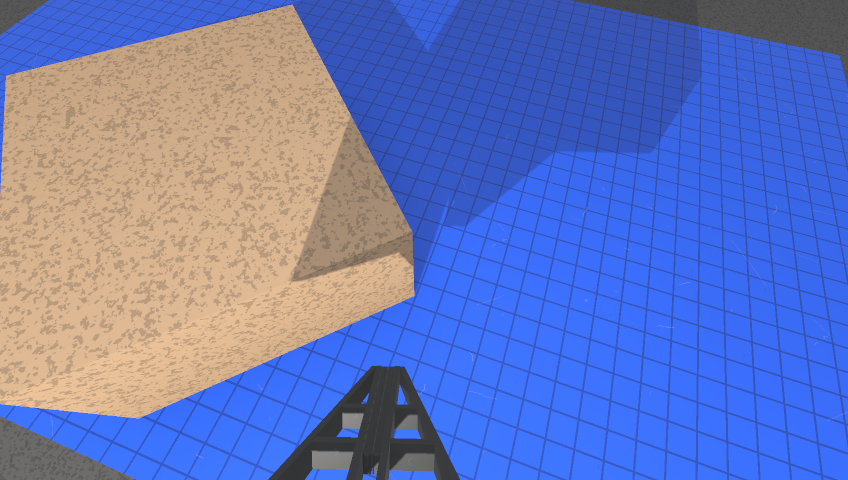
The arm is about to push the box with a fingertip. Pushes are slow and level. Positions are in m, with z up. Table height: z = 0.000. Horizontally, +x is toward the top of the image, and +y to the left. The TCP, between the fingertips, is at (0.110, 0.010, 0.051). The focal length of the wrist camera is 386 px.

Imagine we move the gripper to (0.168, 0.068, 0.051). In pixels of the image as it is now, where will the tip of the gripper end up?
(241, 213)

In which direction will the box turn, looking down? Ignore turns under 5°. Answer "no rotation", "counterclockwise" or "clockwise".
no rotation

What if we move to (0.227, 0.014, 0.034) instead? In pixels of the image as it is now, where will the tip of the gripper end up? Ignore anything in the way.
(393, 131)
